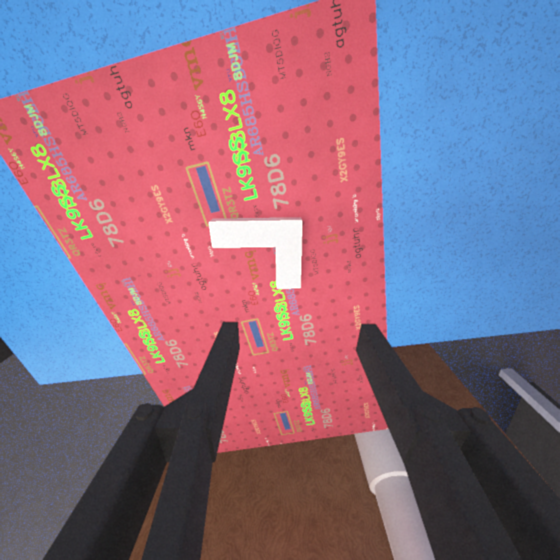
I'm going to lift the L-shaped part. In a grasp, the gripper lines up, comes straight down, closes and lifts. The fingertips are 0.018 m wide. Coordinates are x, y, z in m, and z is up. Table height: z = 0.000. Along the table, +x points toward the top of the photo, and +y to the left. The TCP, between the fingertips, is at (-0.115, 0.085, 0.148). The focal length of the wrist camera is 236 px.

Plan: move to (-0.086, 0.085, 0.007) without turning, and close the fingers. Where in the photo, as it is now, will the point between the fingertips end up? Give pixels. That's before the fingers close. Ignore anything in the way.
(289, 221)

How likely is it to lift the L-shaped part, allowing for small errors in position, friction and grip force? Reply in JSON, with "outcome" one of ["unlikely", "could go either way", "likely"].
{"outcome": "unlikely"}
